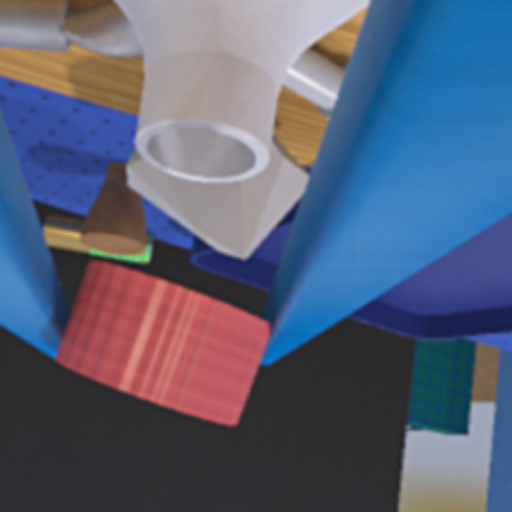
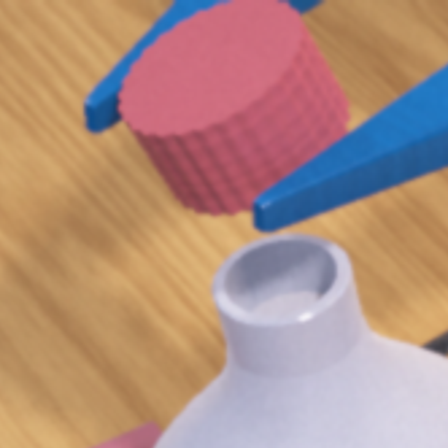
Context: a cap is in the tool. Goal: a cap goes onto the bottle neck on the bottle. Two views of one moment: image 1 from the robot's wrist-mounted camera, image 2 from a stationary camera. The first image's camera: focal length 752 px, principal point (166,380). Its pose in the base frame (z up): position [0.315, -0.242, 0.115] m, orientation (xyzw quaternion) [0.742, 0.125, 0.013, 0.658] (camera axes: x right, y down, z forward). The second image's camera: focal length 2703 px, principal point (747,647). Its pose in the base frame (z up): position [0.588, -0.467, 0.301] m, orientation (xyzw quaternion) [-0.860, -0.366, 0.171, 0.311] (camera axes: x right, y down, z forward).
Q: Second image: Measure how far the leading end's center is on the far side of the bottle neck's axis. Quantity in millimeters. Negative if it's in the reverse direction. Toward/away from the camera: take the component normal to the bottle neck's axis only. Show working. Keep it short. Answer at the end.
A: The second image: leading end at (260,146), bottle neck at (280,276)
The first image: leading end at (181,294), bottle neck at (201,154)
Let g be the gap along the axis, d the offset away from the second image's camera, and s the offset to the right in the second image
s ≈ 1.6 mm
In the second image it looks 16.5 mm out along the axis: 0.78 g + 0.63 d = 16.5
In the first image it looks 17.7 mm out along the axis: 0.91 g - 0.25 d - 0.33 s = 17.7
Solving: g = 20.3 mm, d = 1.0 mm
Final answer: 1.0

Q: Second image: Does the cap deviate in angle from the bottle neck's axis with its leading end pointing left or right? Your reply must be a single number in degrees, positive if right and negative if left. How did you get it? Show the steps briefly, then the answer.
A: Leading end at (260,146)
10 mm back along its center line: (223,86)
If it were straight, that would be at (244,82)
The difference has a component of 21.5 px left
At about 8.11 px/mm, that's 21.5 / 8.11 = 2.7 mm
Its back end leans asin(2.7 / 10) = 16° that way, so its leading end points right
Final answer: 16
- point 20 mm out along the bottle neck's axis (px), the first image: (180,295)
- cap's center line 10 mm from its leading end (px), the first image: (155,366)
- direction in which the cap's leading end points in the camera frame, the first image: [0.34, -0.94, -0.05]
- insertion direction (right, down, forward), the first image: [0.14, -0.98, 0.13]
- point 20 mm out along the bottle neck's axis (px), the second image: (250,156)
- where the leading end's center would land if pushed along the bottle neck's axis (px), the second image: (291,269)
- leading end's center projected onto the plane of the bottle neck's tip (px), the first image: (203,148)

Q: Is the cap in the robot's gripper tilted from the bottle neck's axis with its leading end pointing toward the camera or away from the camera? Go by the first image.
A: toward

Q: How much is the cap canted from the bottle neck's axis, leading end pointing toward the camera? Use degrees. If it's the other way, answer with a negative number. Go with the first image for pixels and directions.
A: 11
